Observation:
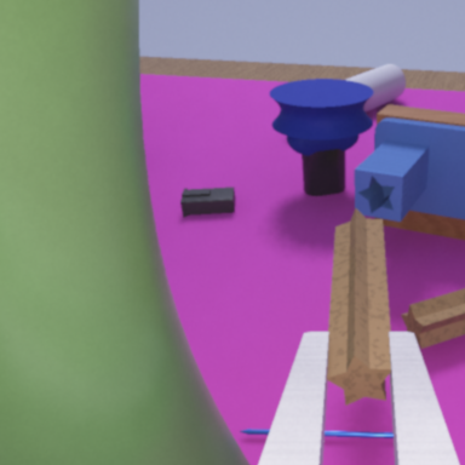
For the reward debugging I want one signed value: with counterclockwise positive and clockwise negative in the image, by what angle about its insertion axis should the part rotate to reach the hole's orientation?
8°

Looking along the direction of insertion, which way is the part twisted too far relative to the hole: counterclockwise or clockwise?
clockwise

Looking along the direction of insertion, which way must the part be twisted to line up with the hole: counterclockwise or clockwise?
counterclockwise

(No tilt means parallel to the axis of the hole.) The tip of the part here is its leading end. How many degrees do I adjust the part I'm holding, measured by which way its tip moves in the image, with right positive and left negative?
22°

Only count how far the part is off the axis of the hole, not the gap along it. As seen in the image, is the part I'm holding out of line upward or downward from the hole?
upward

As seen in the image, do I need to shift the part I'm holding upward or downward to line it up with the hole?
downward

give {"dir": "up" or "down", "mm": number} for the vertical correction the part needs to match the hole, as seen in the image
{"dir": "down", "mm": 6.8}

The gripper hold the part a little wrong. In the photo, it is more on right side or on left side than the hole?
Right side
